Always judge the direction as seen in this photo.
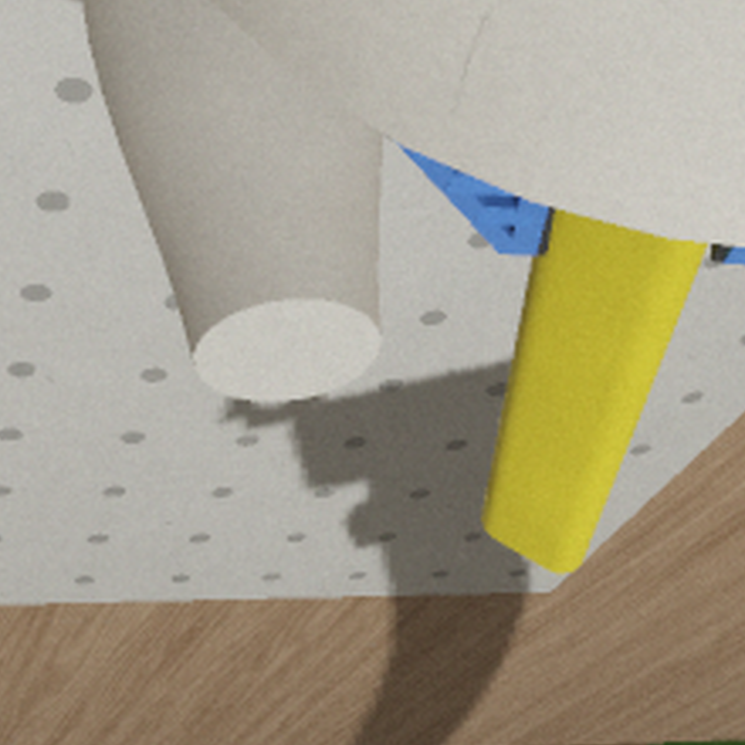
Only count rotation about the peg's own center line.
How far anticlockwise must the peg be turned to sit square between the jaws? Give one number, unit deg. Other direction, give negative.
+30
